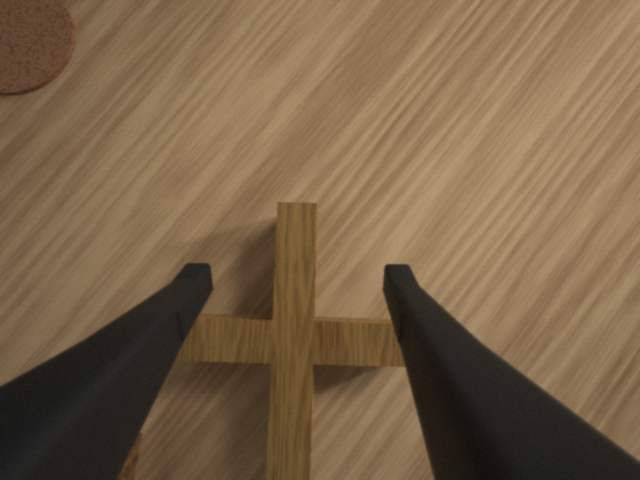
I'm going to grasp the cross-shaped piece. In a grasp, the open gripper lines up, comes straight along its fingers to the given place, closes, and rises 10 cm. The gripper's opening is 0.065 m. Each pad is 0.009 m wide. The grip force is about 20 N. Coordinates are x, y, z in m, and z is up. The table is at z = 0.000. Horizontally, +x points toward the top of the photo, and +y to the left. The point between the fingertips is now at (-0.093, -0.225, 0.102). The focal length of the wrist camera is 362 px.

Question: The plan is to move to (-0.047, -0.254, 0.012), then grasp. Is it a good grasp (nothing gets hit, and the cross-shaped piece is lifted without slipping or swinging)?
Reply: No.

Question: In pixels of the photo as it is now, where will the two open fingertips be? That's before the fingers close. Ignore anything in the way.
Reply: (302, 209) and (403, 209)

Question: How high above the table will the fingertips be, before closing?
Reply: 0.012 m

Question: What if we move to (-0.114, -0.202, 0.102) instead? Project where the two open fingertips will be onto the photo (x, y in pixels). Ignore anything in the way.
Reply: (147, 331) and (321, 332)

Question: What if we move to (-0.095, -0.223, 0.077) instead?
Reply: (225, 282) and (369, 283)
